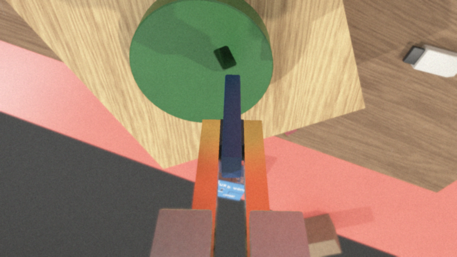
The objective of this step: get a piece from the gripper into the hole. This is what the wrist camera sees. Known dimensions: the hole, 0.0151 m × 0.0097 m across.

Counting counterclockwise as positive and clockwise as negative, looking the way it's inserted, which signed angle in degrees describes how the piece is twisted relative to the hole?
-25°
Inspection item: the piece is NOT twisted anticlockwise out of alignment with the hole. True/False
True
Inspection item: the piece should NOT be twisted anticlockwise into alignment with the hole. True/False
False
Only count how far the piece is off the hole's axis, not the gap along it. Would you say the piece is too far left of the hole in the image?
No
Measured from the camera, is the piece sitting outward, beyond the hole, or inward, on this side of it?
Outward
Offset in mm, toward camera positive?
-7.7 mm
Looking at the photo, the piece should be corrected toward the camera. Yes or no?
Yes
